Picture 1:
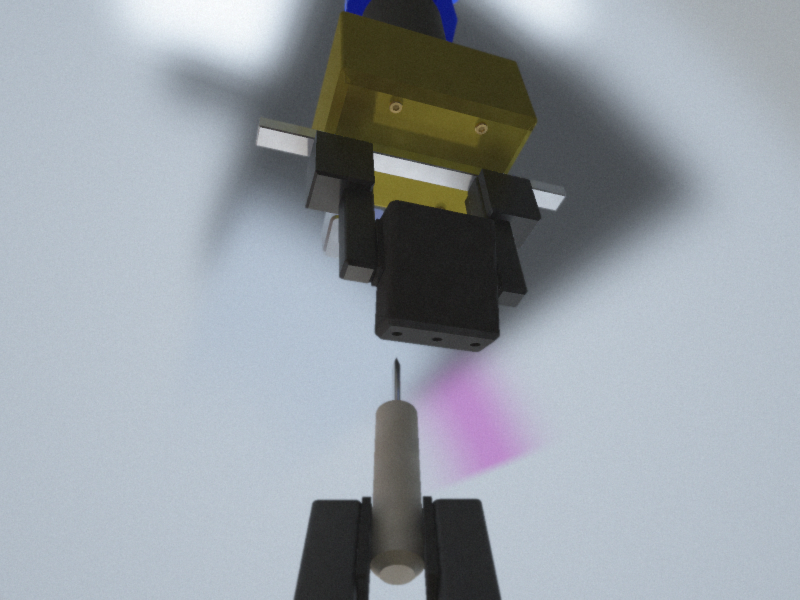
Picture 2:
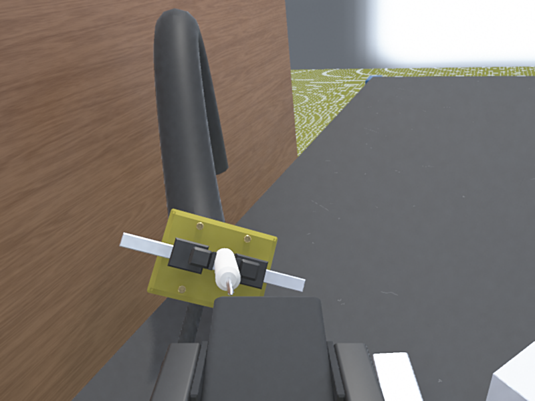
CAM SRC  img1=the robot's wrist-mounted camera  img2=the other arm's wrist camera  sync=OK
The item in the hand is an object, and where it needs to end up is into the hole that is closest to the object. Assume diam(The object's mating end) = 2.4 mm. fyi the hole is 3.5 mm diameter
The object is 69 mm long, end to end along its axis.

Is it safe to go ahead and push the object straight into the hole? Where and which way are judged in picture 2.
Not yet. Swing the object's back end 5° right and 33° toward the camera, pivoting on its leading end. Move the object 2 mm toward the camera. Then push it straight in.

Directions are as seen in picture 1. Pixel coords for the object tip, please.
(396, 357)

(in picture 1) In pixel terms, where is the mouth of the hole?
(396, 333)

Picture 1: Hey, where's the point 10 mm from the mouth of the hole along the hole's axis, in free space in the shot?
(395, 365)

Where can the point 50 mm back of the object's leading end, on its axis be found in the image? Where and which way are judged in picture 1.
(397, 496)

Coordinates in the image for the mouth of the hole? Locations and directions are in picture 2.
(230, 308)

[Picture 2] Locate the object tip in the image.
(231, 294)

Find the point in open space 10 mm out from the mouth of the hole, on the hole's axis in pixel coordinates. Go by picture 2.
(232, 287)

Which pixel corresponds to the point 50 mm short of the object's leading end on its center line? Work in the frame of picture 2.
(225, 265)

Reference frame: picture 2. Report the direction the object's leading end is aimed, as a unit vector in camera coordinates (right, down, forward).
[0.15, 0.07, -0.99]

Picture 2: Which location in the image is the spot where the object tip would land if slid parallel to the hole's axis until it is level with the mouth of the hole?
(229, 312)

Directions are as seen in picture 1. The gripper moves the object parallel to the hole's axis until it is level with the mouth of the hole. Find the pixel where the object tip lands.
(397, 331)

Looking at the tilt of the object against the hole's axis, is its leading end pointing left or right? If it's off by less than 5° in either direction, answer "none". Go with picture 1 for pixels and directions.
none
